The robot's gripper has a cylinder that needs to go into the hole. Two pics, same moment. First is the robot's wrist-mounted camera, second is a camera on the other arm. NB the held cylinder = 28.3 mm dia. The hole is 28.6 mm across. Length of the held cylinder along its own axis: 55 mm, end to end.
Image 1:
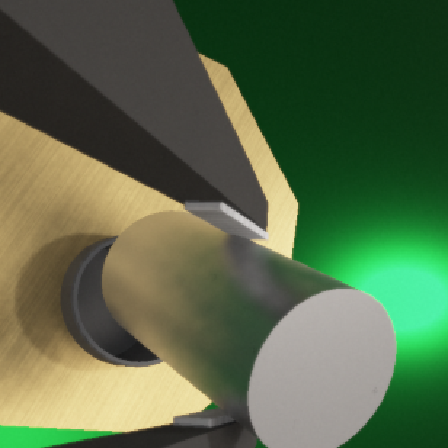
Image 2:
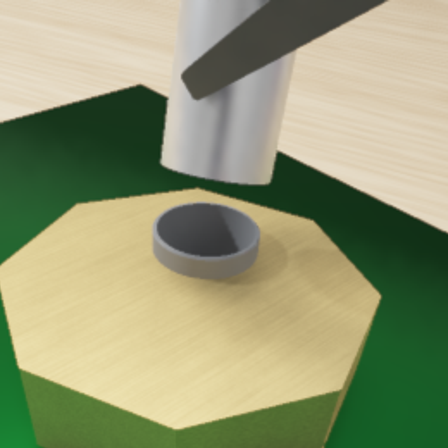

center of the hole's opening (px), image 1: (140, 301)
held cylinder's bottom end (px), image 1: (170, 277)
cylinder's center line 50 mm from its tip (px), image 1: (310, 364)
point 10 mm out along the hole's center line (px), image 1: (161, 299)
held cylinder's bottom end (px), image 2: (215, 171)
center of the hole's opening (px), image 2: (206, 228)
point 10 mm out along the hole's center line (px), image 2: (208, 195)
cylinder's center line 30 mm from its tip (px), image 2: (237, 34)
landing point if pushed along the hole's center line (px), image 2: (210, 237)
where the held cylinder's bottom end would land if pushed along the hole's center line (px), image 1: (130, 282)
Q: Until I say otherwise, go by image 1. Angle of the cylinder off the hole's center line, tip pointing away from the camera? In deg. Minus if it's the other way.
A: 3.5
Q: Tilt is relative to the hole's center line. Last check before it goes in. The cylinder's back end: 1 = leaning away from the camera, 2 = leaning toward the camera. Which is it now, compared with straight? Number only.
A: 2
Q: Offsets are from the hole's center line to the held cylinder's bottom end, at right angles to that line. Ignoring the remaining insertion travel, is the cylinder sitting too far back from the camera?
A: No.
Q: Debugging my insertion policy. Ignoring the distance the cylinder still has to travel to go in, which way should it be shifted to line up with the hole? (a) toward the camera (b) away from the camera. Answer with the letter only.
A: b
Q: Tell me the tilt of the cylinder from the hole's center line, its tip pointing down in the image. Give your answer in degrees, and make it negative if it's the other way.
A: -18.8
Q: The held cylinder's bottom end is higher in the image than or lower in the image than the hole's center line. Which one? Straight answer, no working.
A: higher
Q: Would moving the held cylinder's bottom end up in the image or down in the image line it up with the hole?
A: down
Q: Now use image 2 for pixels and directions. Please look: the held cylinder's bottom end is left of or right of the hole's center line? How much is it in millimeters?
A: right, 1.4 mm
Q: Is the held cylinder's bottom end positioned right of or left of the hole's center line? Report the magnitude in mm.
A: right, 1.4 mm
